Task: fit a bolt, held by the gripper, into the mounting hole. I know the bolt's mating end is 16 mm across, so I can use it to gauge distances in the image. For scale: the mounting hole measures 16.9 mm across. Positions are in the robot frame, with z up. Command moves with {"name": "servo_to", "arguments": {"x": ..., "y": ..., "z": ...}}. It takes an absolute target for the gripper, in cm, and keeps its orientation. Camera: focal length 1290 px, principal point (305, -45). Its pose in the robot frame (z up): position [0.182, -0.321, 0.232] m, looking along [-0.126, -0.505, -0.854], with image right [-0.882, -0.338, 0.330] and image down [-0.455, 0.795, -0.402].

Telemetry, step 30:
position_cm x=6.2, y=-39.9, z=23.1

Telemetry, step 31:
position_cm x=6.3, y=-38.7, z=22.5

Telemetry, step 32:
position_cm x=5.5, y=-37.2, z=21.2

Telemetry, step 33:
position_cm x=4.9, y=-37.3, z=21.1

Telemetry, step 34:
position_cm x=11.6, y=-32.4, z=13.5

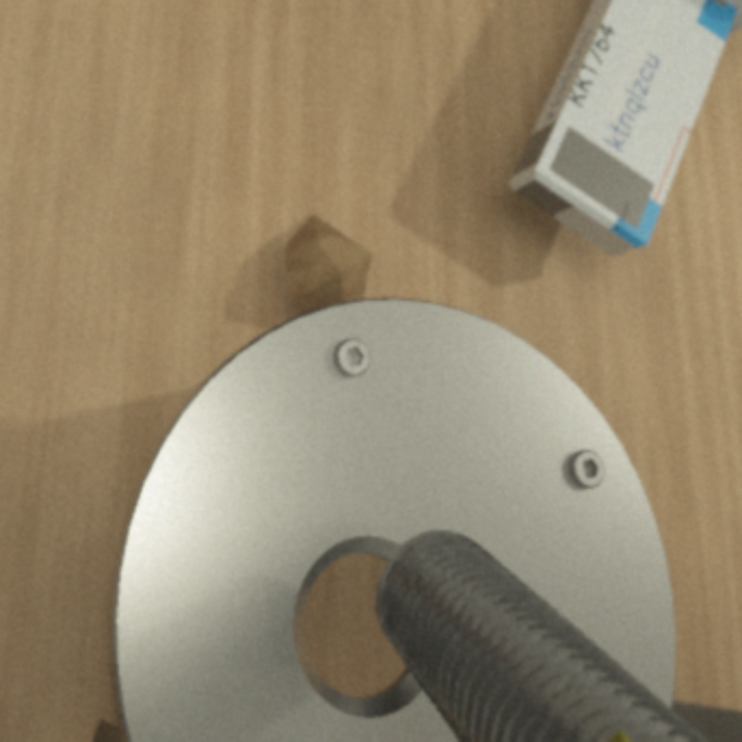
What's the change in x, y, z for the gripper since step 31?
x=5.3, y=6.3, z=-9.0
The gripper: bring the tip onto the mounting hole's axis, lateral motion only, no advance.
{"name": "servo_to", "arguments": {"x": 11.8, "y": -32.0, "z": 13.5}}
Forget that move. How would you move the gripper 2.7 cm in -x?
{"name": "servo_to", "arguments": {"x": 8.9, "y": -32.4, "z": 13.5}}
